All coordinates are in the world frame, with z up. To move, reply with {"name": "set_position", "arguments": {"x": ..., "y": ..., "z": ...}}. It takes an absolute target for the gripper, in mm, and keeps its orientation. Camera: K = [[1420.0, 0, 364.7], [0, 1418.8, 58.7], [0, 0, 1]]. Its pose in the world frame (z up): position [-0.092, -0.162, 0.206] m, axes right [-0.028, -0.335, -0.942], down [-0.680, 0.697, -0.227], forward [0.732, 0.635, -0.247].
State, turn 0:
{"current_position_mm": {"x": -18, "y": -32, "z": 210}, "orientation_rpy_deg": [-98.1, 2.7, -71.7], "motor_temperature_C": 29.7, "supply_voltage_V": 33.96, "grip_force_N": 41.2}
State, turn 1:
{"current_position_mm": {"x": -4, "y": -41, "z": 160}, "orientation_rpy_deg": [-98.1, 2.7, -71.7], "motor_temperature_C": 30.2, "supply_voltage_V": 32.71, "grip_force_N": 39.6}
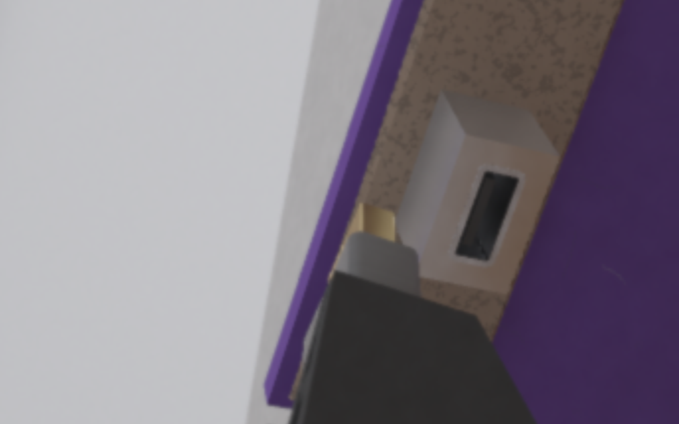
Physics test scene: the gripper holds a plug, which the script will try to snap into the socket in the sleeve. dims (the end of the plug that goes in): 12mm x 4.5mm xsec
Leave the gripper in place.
{"name": "set_position", "arguments": {"x": -4, "y": -41, "z": 160}}
